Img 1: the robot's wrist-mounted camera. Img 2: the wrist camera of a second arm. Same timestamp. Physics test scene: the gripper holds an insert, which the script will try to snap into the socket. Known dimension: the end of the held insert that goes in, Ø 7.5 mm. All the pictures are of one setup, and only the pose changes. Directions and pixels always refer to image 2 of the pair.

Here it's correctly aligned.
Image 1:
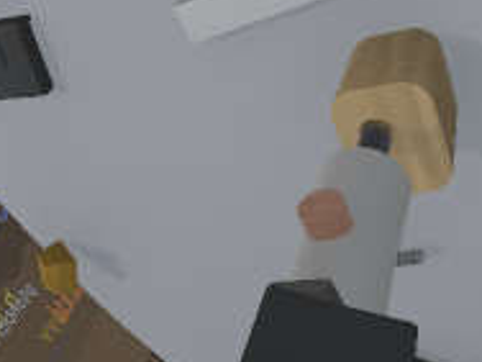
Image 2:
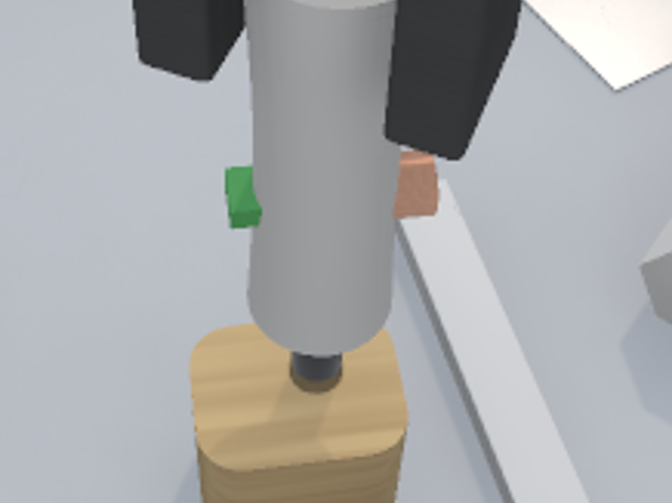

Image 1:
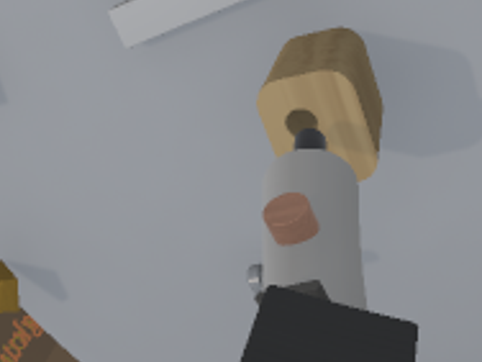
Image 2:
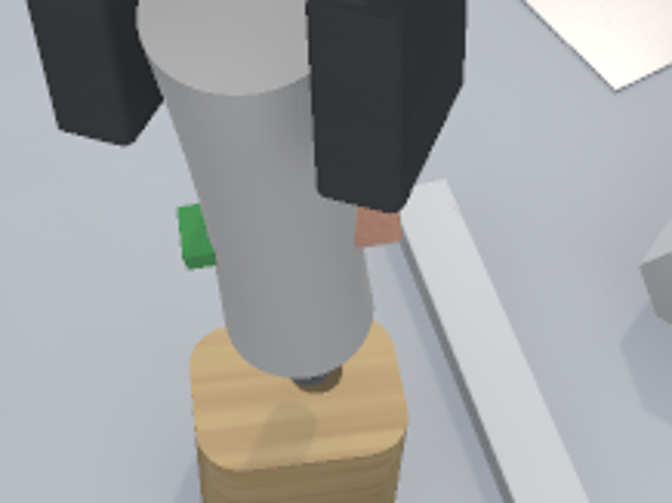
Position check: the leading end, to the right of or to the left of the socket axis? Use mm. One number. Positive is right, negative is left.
-1
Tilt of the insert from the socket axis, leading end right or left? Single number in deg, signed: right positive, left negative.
5
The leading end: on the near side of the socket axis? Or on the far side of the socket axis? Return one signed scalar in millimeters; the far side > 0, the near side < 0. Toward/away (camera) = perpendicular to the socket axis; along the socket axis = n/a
-3
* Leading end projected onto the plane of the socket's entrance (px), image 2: (307, 385)
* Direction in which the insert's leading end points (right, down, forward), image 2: [0.05, 0.51, 0.86]

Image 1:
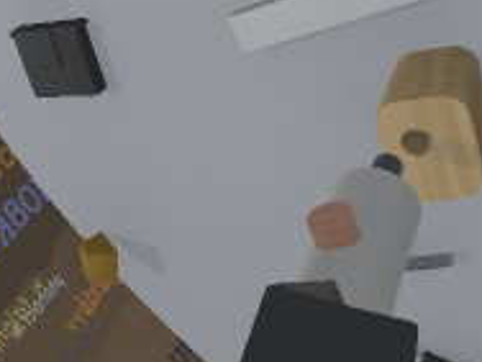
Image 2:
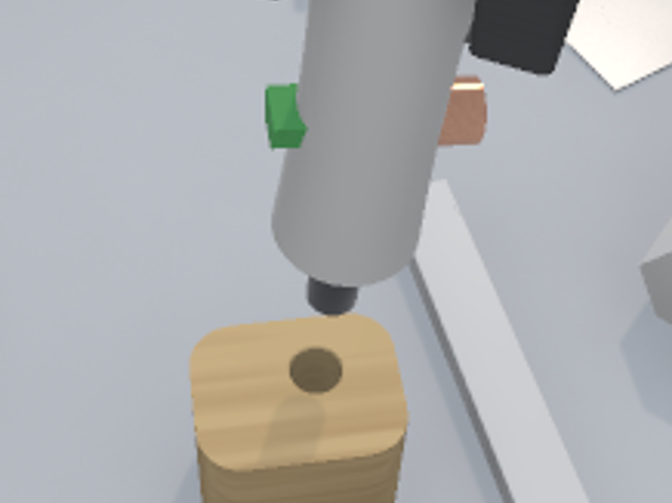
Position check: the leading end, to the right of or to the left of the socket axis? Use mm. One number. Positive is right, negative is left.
2
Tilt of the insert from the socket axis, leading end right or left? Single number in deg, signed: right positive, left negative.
-5
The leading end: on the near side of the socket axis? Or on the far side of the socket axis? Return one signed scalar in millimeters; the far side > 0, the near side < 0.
5
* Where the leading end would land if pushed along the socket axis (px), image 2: (328, 343)
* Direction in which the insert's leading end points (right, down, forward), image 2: [-0.12, 0.60, 0.79]

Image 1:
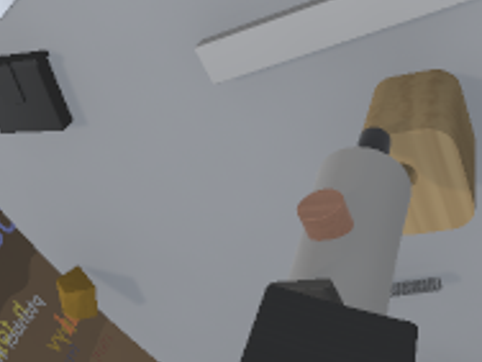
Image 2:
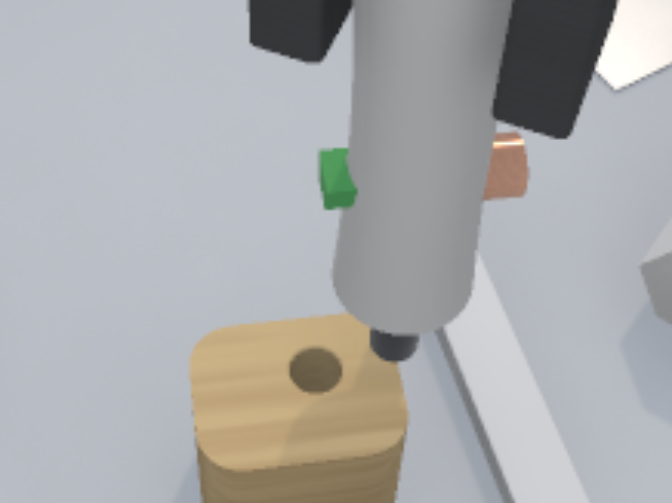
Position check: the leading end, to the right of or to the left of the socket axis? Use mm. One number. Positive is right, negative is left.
11
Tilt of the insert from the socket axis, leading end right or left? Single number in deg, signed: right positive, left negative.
0
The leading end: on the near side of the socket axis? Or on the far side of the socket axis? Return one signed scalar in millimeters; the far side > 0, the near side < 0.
5
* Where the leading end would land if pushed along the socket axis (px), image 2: (393, 346)
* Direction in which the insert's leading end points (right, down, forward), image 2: [-0.04, 0.62, 0.78]

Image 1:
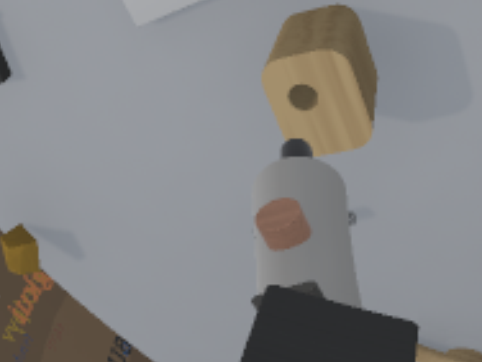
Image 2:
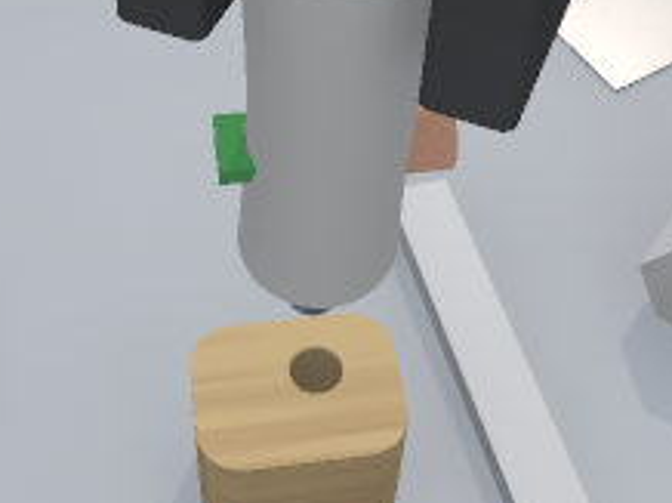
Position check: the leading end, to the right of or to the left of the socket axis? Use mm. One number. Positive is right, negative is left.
-1
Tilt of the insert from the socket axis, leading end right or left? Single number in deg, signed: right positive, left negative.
-1
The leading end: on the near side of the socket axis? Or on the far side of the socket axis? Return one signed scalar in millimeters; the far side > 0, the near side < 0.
-1
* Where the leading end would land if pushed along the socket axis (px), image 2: (308, 377)
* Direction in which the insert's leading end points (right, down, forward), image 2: [-0.06, 0.46, 0.89]

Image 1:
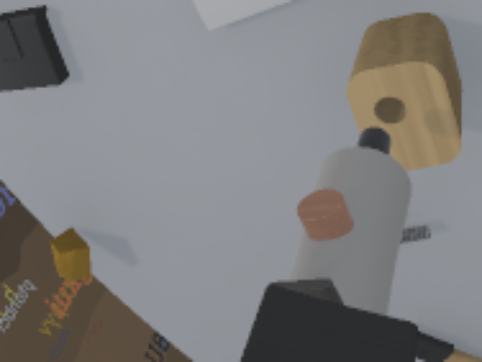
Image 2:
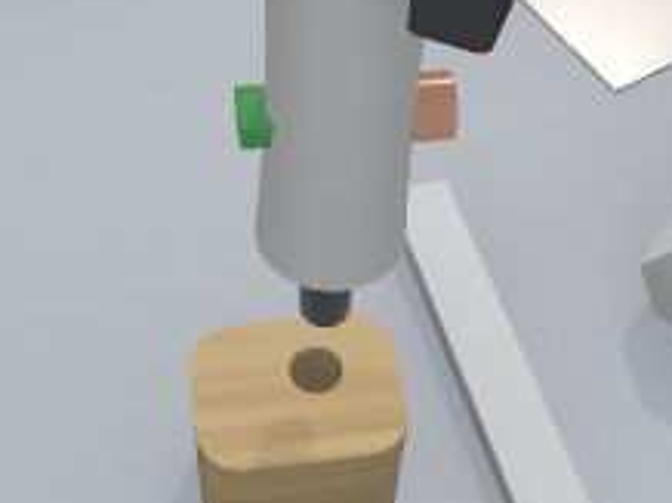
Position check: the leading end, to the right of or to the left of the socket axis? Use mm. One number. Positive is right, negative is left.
1
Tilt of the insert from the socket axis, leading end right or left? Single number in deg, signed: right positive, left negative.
-1
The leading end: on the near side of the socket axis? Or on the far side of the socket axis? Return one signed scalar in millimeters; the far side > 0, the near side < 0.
2
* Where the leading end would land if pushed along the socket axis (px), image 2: (321, 358)
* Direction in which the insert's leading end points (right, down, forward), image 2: [-0.05, 0.64, 0.77]
